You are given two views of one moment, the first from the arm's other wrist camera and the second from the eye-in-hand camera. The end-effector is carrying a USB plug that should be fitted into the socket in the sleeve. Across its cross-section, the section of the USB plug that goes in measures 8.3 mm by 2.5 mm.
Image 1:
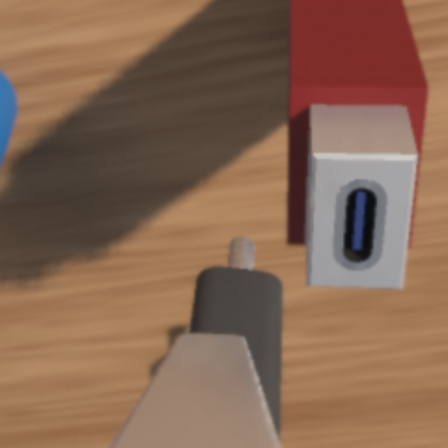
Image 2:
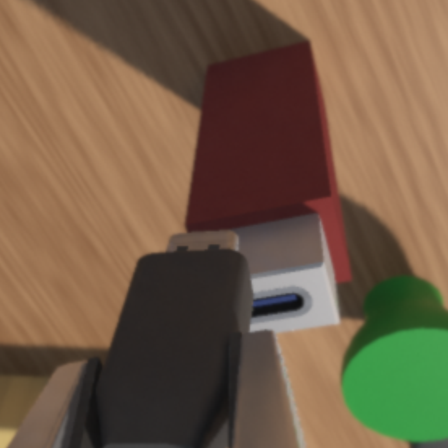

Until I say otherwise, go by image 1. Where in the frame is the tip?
(239, 267)
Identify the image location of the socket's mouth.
(359, 225)
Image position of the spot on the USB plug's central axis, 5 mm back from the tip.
(236, 300)
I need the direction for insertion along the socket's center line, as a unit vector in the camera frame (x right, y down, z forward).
[0.09, -0.53, 0.84]
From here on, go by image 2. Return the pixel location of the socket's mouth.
(269, 305)
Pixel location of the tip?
(203, 239)
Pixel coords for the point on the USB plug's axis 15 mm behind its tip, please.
(184, 327)
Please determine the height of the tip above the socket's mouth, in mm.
0.4
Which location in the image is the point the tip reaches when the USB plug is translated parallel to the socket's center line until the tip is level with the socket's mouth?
(204, 237)
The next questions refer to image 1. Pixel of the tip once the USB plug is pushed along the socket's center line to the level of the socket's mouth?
(239, 264)
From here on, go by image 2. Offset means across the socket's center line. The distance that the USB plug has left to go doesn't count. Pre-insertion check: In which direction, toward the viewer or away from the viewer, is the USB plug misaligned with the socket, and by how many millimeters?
Toward the viewer, 9.8 mm
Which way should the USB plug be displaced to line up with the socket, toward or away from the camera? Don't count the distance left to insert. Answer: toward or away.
away
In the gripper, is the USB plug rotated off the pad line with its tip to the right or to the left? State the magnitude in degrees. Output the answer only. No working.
5.7 deg right
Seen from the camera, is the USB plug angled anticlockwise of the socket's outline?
No
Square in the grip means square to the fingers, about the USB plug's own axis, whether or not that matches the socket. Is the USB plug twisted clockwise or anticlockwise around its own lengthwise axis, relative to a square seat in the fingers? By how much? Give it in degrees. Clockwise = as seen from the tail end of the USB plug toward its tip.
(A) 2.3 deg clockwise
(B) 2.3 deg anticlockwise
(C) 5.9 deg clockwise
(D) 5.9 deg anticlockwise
C
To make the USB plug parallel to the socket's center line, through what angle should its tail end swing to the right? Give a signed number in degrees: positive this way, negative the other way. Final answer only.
4.0
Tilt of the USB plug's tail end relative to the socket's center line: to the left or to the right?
Left
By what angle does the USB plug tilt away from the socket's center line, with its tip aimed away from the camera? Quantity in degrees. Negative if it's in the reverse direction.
-1.0
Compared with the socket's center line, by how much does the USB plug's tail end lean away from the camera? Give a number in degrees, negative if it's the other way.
1.0
